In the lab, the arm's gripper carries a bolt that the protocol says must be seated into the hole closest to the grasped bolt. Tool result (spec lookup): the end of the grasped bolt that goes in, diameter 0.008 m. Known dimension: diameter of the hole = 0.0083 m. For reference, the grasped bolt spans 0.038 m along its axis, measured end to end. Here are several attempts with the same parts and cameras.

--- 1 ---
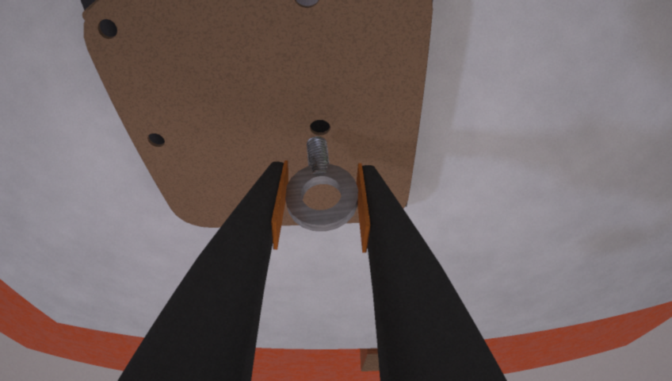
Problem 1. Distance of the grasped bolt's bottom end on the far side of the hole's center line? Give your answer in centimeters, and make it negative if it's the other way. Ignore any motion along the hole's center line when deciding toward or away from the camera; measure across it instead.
0.11
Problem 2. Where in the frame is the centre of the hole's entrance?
[320, 127]

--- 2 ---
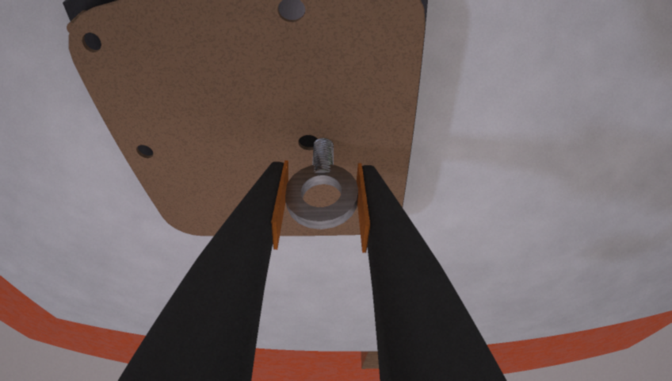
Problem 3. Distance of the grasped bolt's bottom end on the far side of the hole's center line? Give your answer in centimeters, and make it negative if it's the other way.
0.05
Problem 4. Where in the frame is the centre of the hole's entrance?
[308, 142]

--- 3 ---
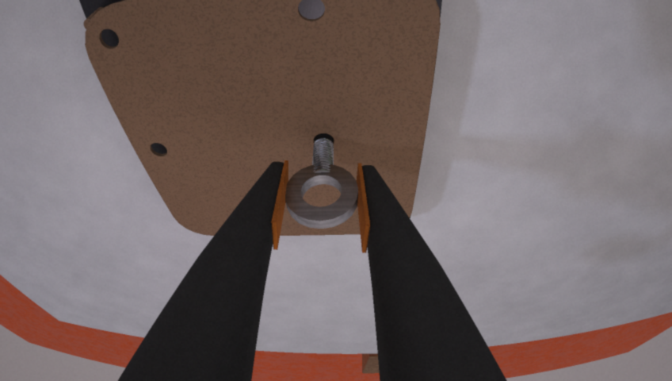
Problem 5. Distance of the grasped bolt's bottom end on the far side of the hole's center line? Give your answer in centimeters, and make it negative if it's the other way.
0.00
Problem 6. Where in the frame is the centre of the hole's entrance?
[323, 141]

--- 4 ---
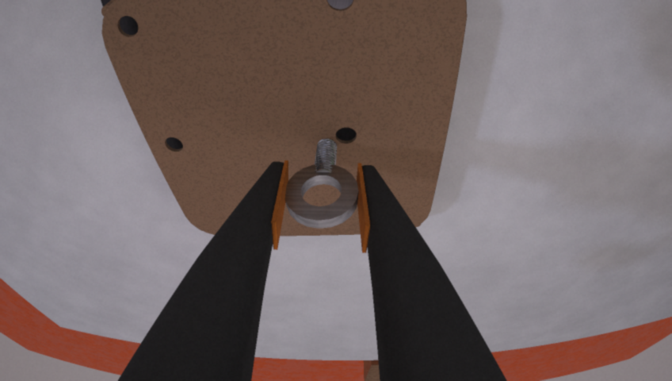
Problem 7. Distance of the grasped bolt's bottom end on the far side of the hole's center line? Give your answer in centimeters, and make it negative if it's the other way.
0.33
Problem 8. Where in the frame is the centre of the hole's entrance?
[346, 135]

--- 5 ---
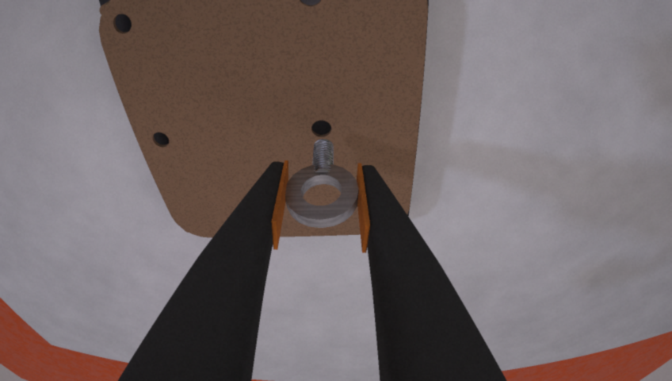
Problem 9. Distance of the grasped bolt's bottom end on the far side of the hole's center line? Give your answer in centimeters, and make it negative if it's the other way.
0.15
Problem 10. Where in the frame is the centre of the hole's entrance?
[321, 128]

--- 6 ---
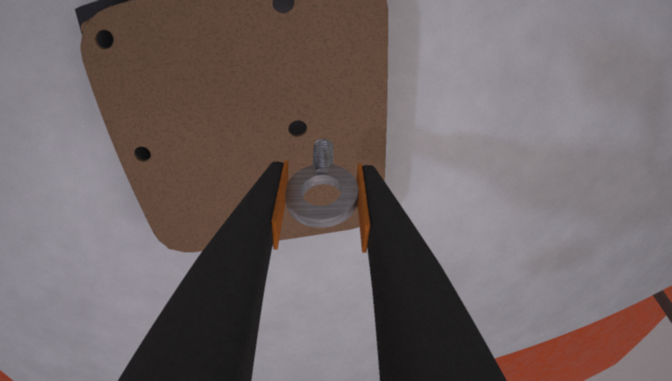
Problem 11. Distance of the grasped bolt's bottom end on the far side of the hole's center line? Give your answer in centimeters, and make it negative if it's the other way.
-0.13
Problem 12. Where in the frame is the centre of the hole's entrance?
[297, 128]
